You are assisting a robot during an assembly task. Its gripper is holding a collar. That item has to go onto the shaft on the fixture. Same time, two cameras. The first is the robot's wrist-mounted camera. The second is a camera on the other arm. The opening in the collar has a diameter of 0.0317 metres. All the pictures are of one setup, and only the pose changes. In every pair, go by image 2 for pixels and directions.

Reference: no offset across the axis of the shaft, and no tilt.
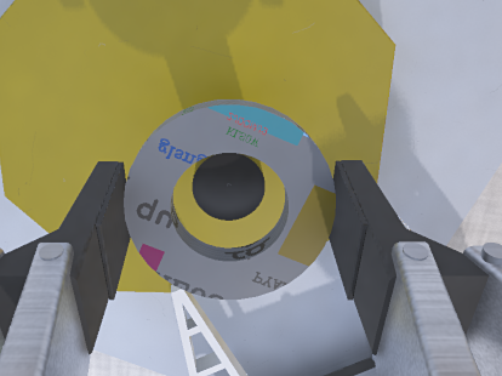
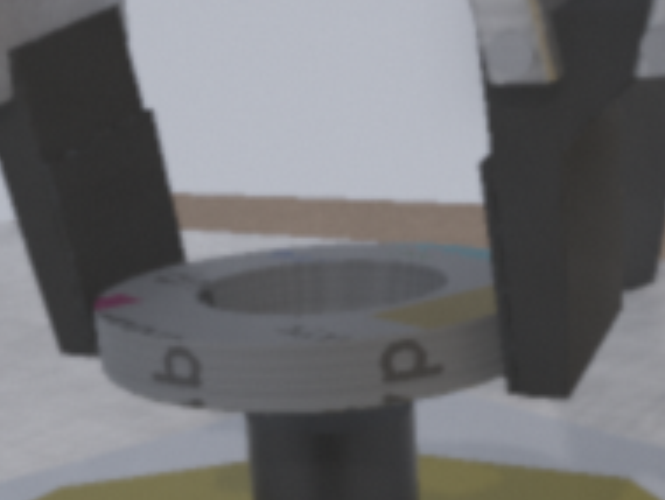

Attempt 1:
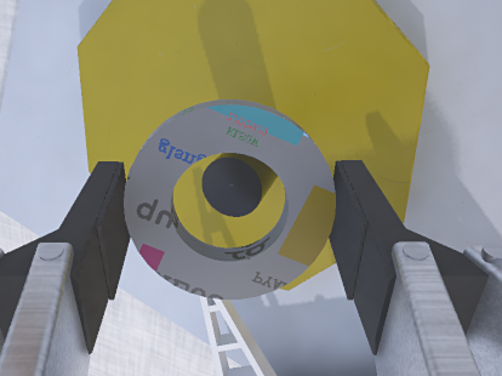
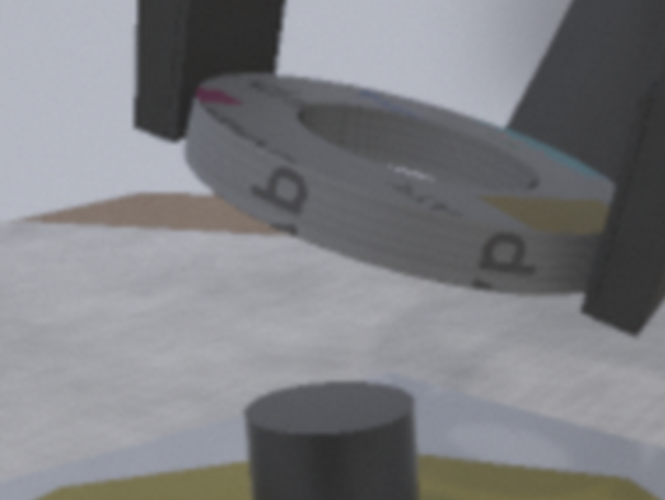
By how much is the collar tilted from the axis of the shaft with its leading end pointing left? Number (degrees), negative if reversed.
18

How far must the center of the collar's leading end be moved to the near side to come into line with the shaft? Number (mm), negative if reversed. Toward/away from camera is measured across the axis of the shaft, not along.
3.4

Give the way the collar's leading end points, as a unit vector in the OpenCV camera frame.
[-0.25, 0.91, 0.34]

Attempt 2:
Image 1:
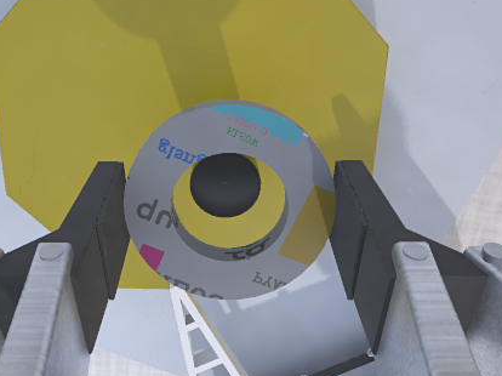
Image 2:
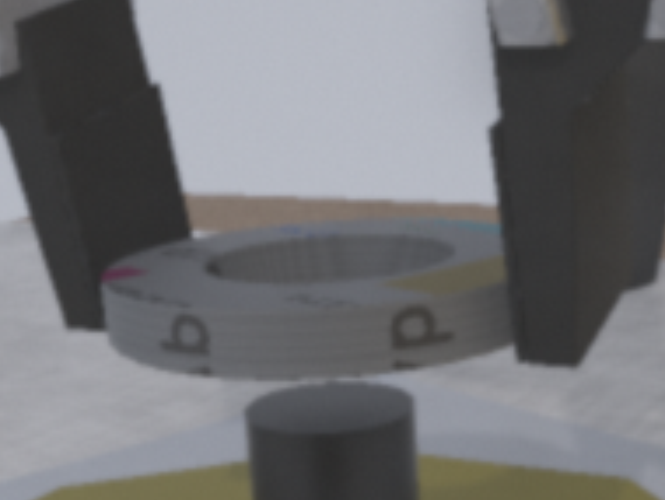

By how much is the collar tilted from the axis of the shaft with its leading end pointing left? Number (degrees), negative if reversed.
0

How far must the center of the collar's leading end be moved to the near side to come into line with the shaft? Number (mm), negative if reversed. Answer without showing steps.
0.1

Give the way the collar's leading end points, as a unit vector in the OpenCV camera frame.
[0.07, 0.98, 0.21]

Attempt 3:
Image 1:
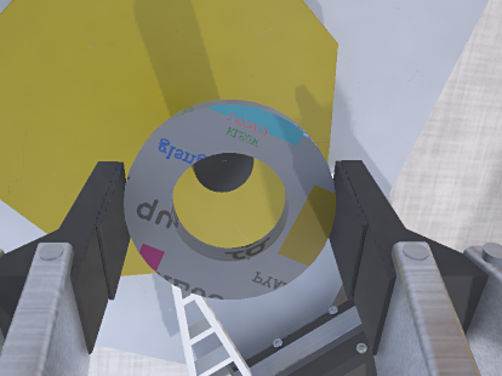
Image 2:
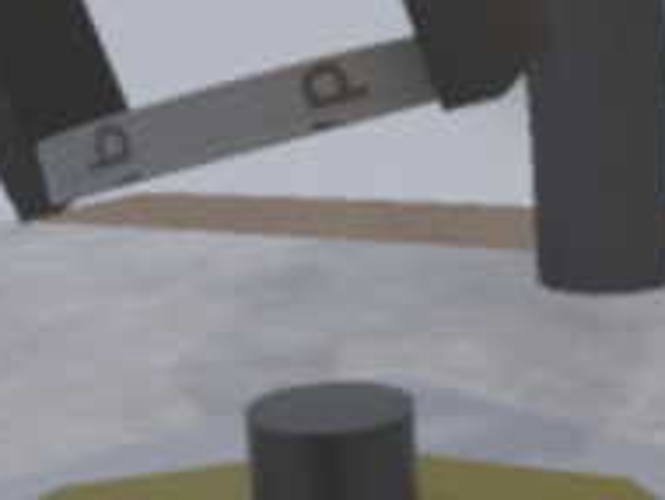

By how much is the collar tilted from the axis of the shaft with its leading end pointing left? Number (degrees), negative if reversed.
-11

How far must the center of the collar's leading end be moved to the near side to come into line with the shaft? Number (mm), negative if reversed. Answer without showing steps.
3.1

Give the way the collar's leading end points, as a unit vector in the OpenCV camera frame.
[0.26, 0.96, 0.12]

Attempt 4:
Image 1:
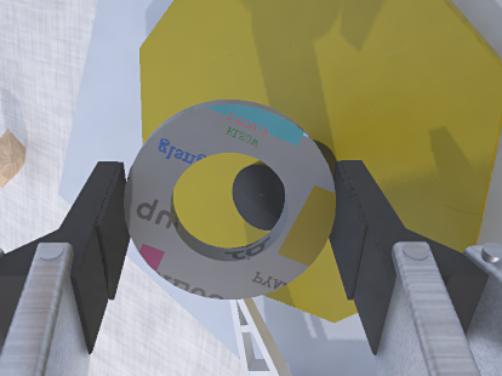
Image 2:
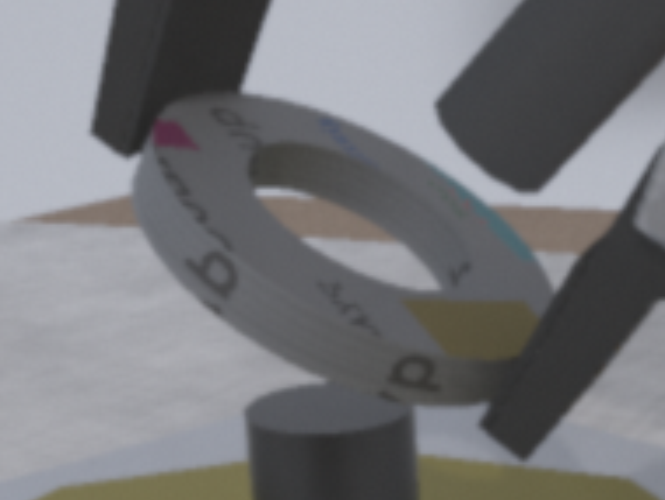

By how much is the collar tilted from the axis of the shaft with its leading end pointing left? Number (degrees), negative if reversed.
28

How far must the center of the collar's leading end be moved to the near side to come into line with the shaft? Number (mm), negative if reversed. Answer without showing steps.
5.2

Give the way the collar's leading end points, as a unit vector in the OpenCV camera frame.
[-0.42, 0.78, 0.46]

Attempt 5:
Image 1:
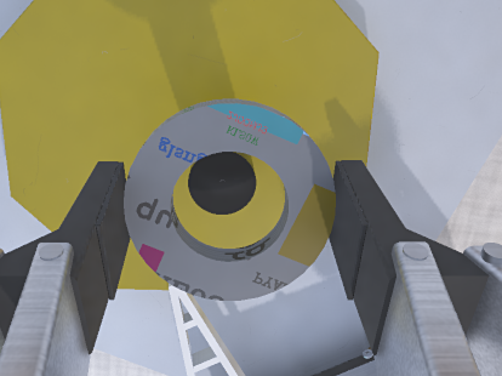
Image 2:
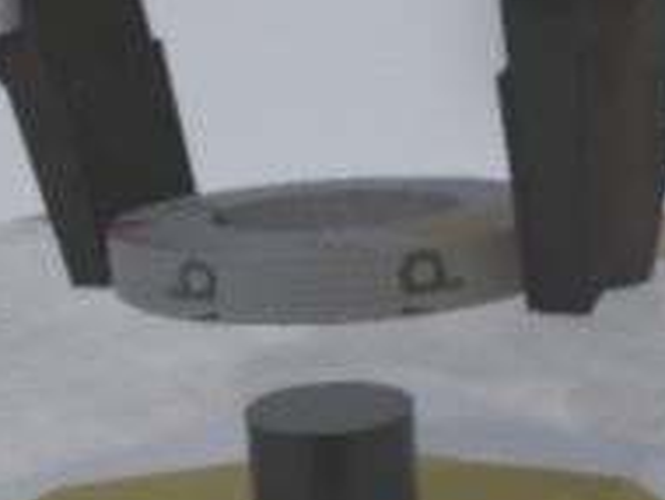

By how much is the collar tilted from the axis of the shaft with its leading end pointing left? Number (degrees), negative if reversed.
0

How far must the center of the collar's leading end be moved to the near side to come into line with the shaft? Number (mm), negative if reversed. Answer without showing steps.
0.5

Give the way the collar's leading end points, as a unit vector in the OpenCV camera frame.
[0.07, 0.97, 0.22]
